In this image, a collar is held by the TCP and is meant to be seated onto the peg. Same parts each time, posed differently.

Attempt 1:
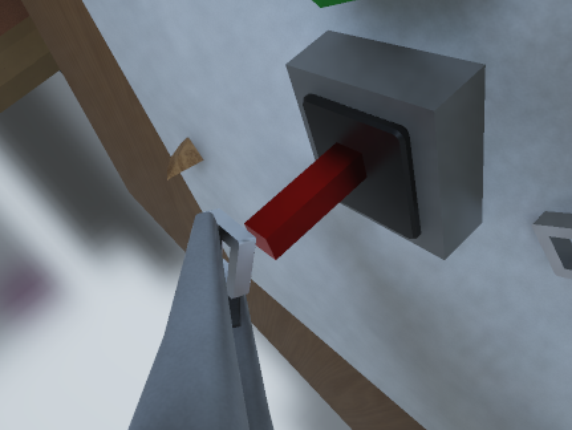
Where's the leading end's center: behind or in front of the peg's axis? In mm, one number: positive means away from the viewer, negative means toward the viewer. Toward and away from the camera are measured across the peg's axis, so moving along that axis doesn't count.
+2.7
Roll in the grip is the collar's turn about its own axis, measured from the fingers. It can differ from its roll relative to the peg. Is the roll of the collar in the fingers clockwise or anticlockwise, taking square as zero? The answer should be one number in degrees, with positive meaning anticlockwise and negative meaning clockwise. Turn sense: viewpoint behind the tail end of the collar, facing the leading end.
0
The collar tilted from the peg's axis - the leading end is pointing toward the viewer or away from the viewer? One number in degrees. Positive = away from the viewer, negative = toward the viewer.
+23
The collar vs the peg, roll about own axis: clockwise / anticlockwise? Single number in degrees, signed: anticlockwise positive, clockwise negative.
0
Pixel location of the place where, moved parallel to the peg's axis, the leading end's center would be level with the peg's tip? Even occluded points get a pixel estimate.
[250, 235]
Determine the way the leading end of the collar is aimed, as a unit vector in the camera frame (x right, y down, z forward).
[0.84, -0.21, 0.50]
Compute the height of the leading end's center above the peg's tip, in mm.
6.4 mm

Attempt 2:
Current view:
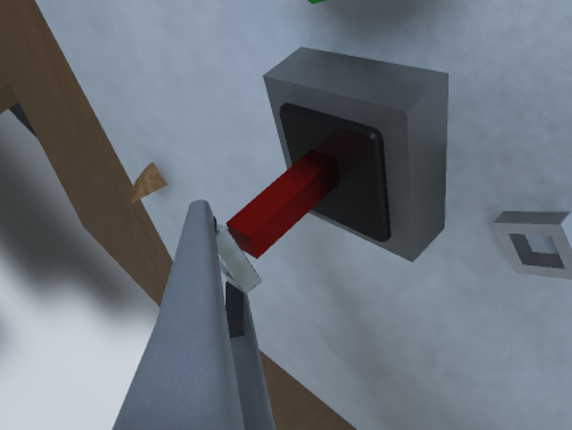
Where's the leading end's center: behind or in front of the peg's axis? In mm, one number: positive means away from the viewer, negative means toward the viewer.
-0.3
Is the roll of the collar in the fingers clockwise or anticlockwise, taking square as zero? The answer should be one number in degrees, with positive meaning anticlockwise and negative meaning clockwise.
+31
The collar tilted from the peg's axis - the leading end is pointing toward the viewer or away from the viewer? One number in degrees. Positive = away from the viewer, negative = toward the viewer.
-9
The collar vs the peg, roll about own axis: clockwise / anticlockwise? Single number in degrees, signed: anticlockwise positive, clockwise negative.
+32
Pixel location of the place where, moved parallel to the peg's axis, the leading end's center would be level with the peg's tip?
[243, 242]
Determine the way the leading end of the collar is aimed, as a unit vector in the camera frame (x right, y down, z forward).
[0.80, -0.58, 0.15]
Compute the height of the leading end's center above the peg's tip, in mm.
3.3 mm

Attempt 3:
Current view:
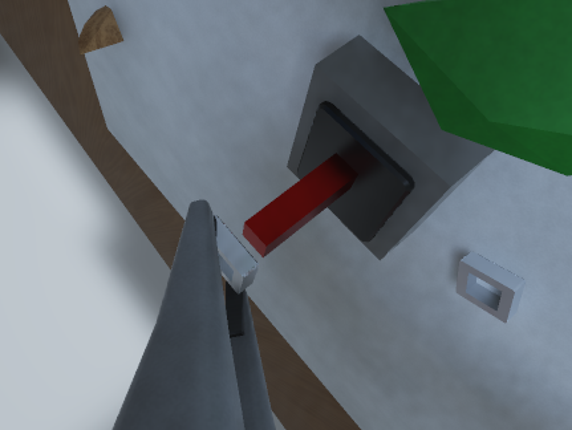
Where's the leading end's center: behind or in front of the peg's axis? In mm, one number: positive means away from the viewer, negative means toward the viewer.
-4.3
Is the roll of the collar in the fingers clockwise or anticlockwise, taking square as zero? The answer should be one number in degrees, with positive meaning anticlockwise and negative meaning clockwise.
-31
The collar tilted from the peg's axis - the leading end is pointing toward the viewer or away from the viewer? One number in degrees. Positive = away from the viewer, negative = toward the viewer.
0
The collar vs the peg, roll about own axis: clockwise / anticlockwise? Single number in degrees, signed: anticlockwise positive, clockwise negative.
-2
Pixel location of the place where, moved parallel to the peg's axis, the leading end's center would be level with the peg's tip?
[254, 234]
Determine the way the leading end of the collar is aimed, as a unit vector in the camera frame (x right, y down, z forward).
[0.78, -0.58, 0.25]
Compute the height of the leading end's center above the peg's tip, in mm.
7.3 mm

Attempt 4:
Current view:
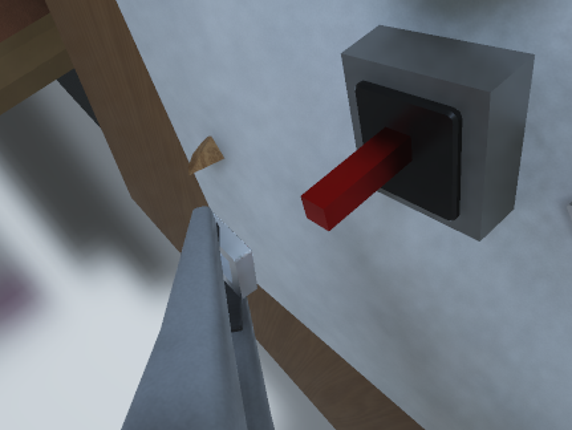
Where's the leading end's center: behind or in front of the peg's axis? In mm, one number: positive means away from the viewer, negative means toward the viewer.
-2.3
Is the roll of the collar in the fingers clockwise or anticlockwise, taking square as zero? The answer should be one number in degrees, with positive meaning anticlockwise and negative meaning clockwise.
-9
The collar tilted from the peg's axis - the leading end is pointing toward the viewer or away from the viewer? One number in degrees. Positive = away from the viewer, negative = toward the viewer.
+4
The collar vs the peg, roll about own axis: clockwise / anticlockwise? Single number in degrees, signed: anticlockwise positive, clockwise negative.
-9
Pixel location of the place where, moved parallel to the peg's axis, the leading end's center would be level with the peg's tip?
[303, 195]
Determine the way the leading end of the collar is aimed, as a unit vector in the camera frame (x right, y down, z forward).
[0.81, -0.52, 0.28]
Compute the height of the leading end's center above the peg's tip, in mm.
26.3 mm

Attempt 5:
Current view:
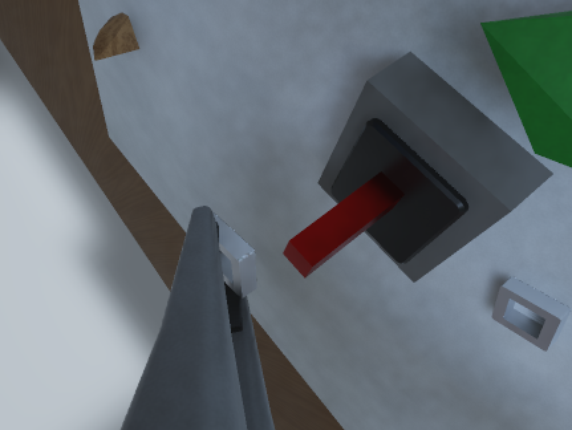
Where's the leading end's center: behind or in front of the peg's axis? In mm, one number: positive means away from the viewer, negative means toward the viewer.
+3.0
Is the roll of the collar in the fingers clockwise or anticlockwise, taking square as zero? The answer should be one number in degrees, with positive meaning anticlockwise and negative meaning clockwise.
-12
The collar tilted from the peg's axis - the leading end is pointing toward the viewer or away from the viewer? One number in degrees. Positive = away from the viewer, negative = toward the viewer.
+3
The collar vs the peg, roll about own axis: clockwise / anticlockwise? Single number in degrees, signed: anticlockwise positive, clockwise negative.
+17
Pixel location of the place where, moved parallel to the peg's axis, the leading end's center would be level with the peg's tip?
[267, 227]
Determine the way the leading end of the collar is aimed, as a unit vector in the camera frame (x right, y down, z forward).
[0.79, -0.52, 0.33]
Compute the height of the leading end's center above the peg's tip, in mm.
11.8 mm

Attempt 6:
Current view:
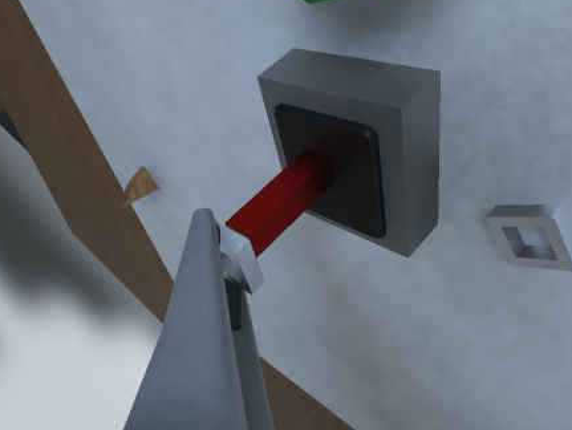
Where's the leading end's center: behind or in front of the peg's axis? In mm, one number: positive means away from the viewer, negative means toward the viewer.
-0.7
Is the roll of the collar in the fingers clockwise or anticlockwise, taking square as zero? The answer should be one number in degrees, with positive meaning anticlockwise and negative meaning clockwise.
0
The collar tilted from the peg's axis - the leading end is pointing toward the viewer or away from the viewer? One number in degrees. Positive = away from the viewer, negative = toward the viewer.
0
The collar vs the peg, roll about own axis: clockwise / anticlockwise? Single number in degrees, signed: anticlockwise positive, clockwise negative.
0
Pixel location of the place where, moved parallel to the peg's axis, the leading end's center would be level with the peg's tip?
[242, 241]
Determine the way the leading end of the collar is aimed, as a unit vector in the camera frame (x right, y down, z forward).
[0.69, -0.64, 0.34]
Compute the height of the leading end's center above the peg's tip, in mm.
3.0 mm

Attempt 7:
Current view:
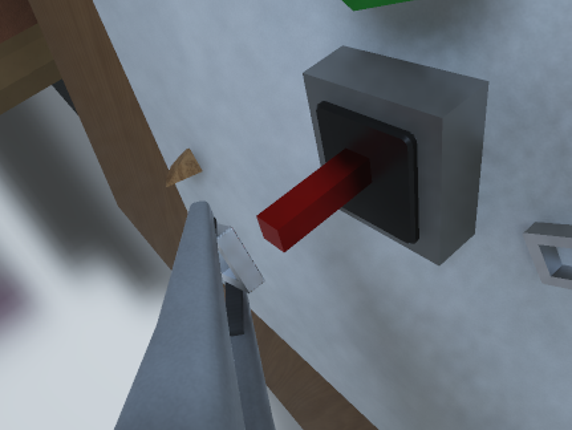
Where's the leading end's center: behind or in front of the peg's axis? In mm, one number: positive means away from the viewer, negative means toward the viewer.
-2.7
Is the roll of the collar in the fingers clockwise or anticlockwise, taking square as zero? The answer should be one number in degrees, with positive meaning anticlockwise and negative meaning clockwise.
+26
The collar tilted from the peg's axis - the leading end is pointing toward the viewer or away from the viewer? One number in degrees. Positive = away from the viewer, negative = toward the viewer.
0
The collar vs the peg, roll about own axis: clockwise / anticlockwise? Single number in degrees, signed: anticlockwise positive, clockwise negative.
+26
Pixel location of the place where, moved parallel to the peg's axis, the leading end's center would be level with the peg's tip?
[266, 225]
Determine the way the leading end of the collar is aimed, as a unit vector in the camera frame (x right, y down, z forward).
[0.77, -0.58, 0.25]
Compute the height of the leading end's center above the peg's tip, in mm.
11.9 mm
